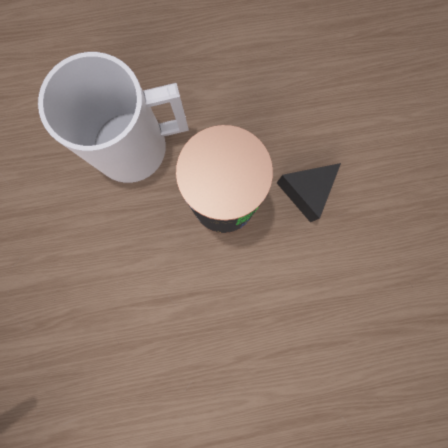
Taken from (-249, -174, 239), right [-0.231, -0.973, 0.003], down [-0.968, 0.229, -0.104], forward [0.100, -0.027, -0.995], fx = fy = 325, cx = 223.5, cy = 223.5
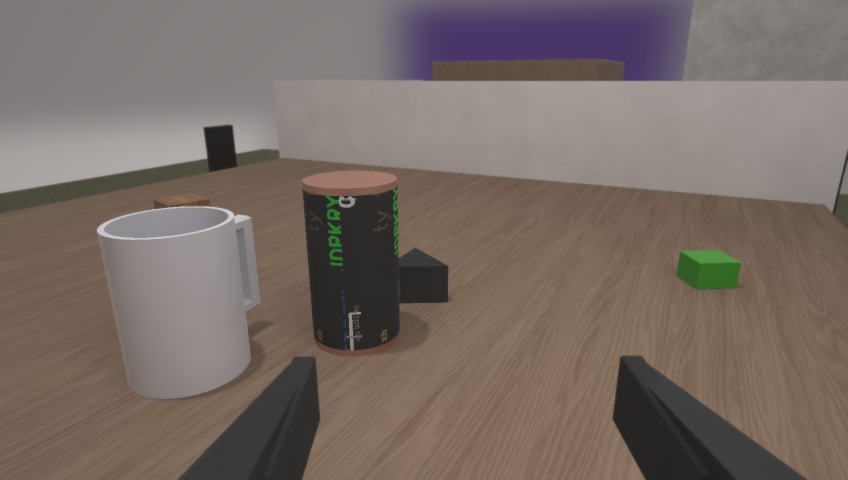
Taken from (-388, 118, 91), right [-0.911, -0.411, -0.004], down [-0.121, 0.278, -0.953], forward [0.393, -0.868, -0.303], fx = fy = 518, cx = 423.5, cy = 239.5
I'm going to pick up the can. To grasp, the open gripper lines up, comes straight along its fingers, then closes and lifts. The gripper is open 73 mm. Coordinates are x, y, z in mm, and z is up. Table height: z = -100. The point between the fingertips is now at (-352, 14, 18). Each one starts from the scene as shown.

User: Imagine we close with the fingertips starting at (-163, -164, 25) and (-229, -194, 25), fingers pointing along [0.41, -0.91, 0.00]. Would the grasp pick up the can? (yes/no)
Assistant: yes

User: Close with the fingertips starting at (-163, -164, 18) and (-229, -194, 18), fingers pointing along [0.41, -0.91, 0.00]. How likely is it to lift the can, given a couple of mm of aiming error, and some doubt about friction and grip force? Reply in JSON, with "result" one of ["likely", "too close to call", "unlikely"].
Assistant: {"result": "likely"}

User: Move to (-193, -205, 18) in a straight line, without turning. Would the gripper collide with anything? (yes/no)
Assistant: yes
